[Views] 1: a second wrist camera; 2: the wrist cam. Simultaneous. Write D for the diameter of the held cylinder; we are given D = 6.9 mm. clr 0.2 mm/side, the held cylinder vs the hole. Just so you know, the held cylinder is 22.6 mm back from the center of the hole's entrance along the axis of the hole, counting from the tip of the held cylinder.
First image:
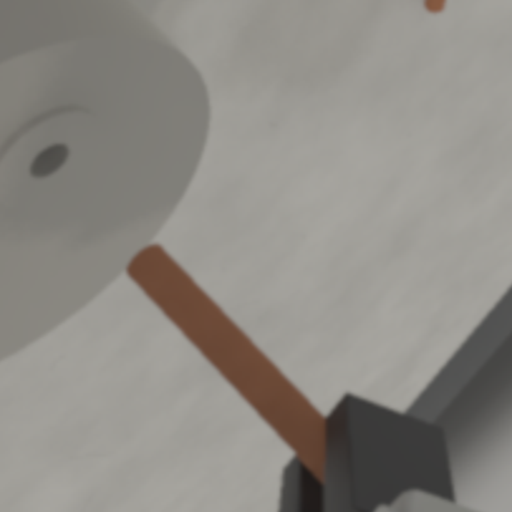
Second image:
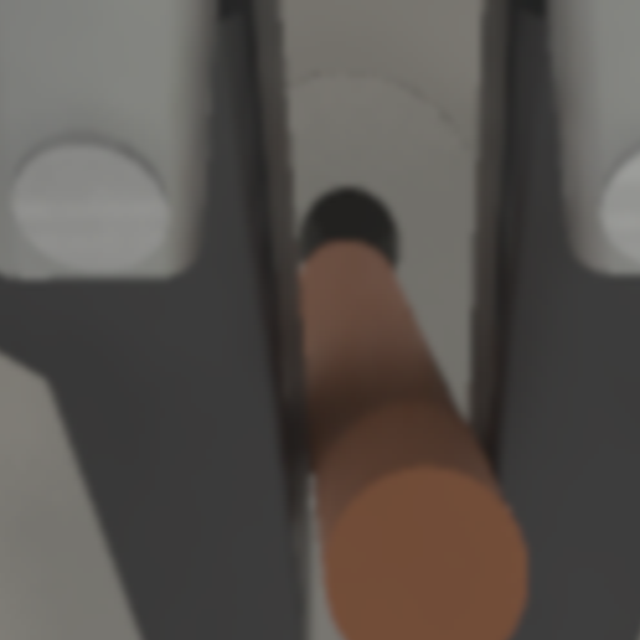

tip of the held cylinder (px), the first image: [144, 260]
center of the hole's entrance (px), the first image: [49, 160]
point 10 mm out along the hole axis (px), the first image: [88, 205]
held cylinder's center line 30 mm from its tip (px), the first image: [274, 397]
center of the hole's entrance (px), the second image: [349, 246]
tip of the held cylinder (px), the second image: [347, 305]
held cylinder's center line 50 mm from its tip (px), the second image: [391, 458]
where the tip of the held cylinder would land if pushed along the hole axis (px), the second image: [351, 265]
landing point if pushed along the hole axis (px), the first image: [55, 159]
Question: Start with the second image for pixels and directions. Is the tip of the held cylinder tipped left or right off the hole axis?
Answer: left
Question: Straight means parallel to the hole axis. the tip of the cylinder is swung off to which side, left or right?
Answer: left
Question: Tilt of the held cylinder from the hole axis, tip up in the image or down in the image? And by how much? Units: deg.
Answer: 0 deg
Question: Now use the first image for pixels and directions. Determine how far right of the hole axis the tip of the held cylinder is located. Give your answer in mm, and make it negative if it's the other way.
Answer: 1
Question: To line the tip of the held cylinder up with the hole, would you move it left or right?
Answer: left
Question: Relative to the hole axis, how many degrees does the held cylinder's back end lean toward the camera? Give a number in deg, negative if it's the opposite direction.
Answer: 2
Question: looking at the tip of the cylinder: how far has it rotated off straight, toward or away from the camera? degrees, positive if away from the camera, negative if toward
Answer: +2°
